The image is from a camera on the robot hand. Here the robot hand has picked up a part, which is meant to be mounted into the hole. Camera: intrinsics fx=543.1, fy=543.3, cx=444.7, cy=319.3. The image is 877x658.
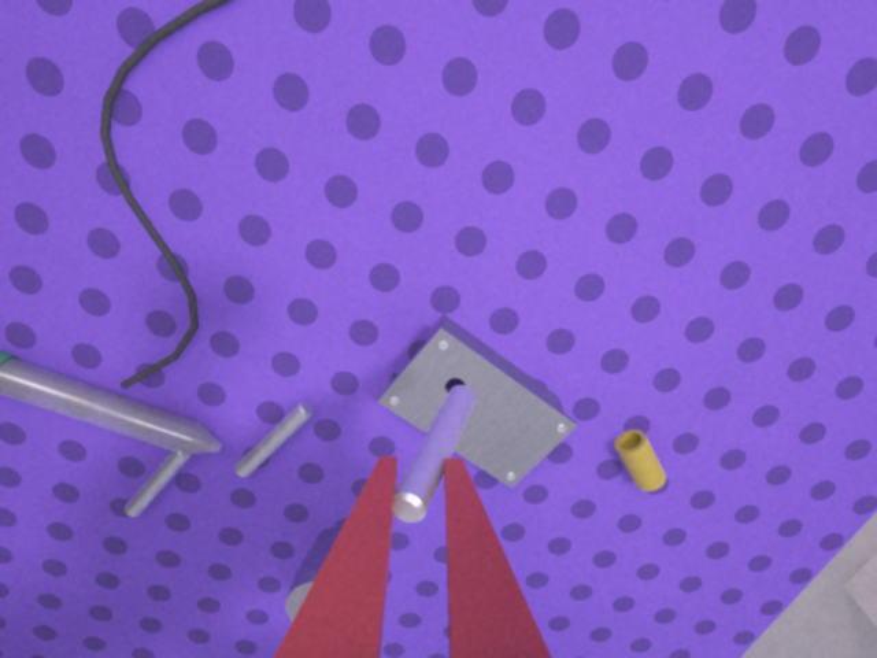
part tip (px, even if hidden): (463, 395)
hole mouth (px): (455, 386)
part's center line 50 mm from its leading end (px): (412, 499)
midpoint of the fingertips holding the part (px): (421, 465)
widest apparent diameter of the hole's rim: 21 px
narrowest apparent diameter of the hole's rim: 18 px
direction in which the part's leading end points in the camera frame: [0.28, -0.38, 0.88]
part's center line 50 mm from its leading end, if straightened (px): (473, 506)
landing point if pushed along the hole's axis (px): (456, 322)
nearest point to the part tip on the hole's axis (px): (461, 473)
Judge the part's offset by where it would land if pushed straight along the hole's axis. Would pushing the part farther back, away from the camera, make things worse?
No
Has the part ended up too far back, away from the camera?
No
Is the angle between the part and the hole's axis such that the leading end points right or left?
right
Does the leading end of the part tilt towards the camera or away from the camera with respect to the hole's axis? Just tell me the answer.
away
